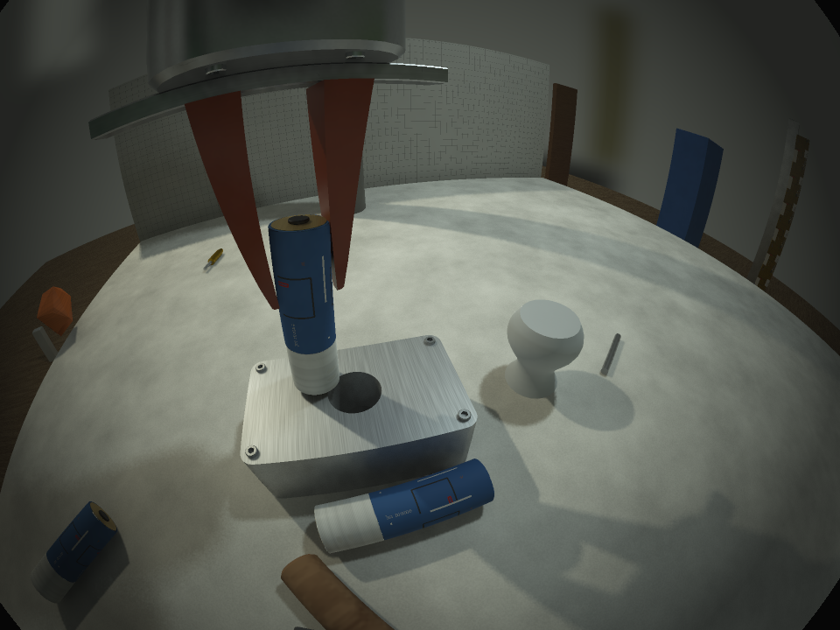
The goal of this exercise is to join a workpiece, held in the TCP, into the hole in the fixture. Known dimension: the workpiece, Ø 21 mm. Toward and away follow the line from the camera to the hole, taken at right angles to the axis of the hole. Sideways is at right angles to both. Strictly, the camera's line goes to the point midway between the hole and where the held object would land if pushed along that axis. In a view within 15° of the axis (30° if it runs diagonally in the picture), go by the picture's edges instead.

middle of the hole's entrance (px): (354, 391)
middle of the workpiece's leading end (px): (316, 378)
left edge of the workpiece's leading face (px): (293, 382)
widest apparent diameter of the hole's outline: 54 px
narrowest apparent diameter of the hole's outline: 41 px
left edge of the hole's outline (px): (328, 398)
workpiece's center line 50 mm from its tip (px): (302, 275)
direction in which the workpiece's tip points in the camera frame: [-0.07, 0.85, 0.52]
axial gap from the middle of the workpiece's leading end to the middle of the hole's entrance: 2.3 mm
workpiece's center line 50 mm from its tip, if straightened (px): (289, 280)
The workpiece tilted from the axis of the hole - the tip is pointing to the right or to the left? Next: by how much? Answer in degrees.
left, 6 degrees
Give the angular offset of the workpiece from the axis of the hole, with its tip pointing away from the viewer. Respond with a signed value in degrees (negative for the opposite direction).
-2
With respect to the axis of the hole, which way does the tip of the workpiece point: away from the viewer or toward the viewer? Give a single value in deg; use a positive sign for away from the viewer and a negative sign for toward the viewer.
-2
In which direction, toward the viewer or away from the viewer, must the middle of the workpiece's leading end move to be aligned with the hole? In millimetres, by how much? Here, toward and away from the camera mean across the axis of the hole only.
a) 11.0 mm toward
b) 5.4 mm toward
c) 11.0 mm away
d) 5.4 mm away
a
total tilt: 6 degrees
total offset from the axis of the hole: 18.4 mm
